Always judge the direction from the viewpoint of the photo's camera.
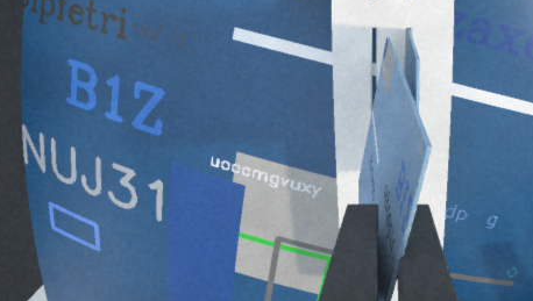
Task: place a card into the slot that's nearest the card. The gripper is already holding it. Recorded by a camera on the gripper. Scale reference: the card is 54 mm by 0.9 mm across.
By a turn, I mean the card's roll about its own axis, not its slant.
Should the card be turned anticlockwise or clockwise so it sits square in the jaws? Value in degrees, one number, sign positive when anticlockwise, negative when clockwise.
11

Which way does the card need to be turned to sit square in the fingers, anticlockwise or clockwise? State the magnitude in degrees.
11 degrees anticlockwise
